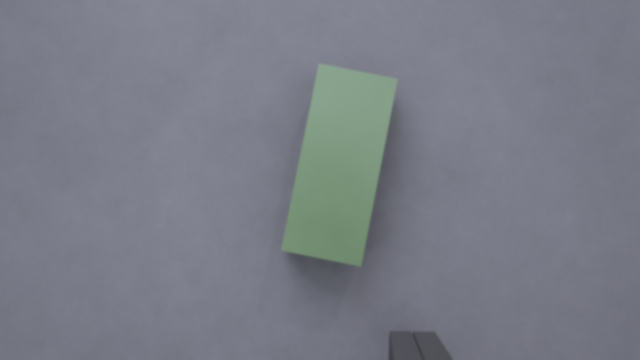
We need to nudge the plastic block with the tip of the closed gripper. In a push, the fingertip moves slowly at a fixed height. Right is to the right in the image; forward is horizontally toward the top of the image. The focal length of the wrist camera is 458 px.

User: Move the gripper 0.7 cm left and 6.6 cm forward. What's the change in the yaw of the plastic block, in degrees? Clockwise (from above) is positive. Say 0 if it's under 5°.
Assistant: -12
